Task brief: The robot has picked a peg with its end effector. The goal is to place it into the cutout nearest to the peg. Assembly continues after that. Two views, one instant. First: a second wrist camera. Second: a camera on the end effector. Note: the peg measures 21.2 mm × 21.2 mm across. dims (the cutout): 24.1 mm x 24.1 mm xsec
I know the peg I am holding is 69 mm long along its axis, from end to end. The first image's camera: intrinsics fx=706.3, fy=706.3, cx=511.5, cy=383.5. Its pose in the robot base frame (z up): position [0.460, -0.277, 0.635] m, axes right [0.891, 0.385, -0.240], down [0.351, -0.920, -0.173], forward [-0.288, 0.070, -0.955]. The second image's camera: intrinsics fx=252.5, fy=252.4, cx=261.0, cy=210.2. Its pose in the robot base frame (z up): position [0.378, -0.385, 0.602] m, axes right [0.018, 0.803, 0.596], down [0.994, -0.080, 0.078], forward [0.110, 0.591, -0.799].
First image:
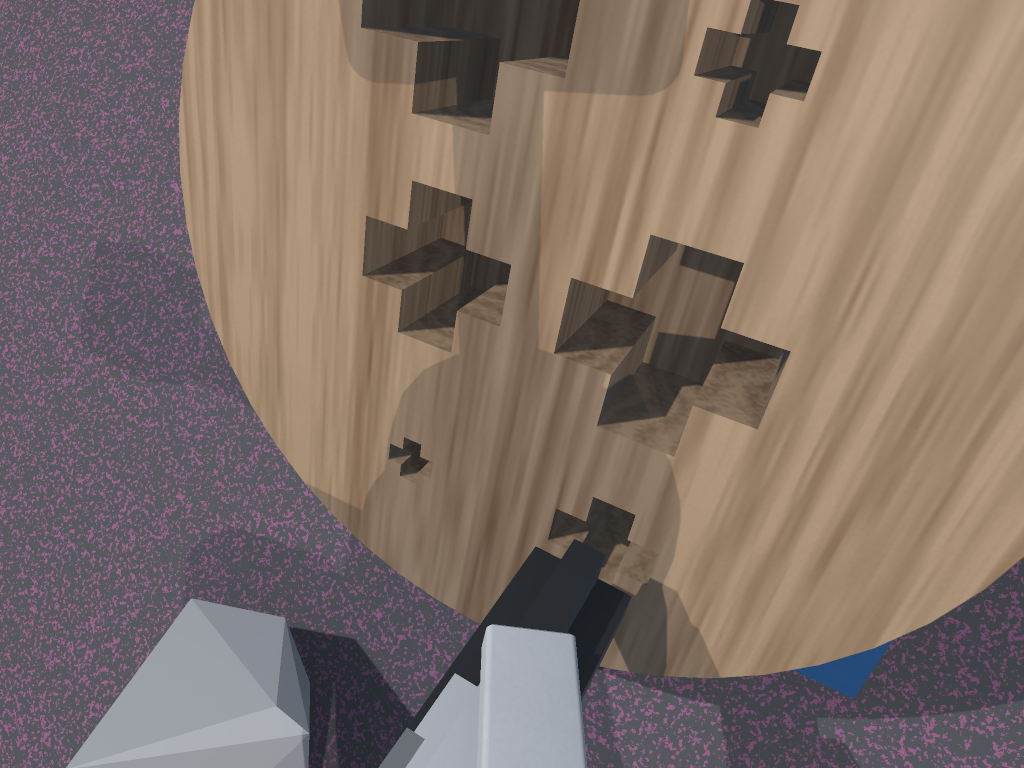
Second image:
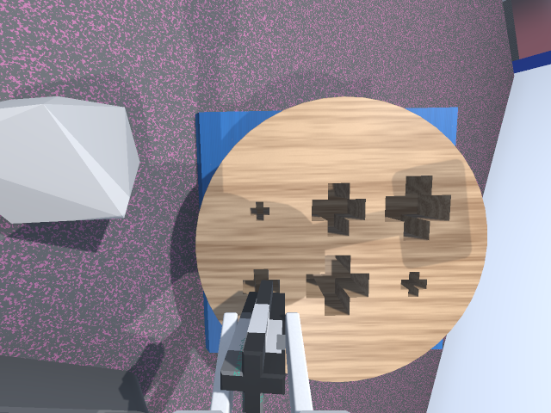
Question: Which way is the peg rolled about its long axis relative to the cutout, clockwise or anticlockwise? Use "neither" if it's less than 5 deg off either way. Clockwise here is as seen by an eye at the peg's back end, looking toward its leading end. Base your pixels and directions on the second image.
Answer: neither

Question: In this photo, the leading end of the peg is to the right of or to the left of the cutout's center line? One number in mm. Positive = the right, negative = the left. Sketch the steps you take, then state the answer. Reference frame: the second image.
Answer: Leading end at (267, 297), cutout at (261, 287)
Gap along the axis ≈ 15.2 mm
Pushed straight in, it lands at (266, 286)
Its miss has a component of 5.5 px to the right
Scale that way ≈ 1.53 px/mm
Offset = 5.5 / 1.53 = 3.6 mm
Answer: +3.6

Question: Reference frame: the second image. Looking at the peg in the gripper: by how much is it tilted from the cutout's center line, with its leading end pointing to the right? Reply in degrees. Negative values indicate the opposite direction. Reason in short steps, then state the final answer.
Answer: Leading end at (267, 297)
50 mm back along its center line: (258, 348)
If it were straight, that would be at (269, 354)
The difference has a component of 11.4 px to the left
At about 2.52 px/mm, that's 11.4 / 2.52 = 4.5 mm
Its back end leans asin(4.5 / 50) = 5° that way, so its leading end points to the right
Answer: +5

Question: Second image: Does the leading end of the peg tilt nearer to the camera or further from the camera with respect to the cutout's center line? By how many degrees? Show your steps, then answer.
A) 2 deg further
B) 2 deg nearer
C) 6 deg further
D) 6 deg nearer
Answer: If it were straight, the peg would be seen about 25° from end-on
It's seen about 23° from end-on
Its back end leans 25 - 23 = 2° nearer to the camera, so its leading end points further from the camera
Answer: A

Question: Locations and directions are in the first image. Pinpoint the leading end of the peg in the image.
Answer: (580, 578)

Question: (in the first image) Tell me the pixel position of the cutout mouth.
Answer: (601, 546)

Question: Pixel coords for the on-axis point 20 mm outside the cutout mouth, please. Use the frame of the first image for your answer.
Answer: (568, 606)

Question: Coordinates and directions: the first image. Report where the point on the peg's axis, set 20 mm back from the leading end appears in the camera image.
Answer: (535, 653)

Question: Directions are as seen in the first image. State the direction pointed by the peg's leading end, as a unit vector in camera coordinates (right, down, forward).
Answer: [0.48, -0.47, 0.74]

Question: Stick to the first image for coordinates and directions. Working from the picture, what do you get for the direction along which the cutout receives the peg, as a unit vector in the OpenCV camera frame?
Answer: [0.42, -0.41, 0.81]

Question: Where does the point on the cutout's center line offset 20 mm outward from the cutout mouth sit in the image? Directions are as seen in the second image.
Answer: (261, 301)

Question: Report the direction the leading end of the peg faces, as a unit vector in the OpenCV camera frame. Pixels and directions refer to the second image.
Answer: [0.09, -0.06, 0.99]

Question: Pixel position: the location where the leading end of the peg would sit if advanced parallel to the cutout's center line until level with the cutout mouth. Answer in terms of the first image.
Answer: (604, 534)

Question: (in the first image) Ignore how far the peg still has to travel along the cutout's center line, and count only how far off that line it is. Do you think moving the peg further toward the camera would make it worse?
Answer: Yes
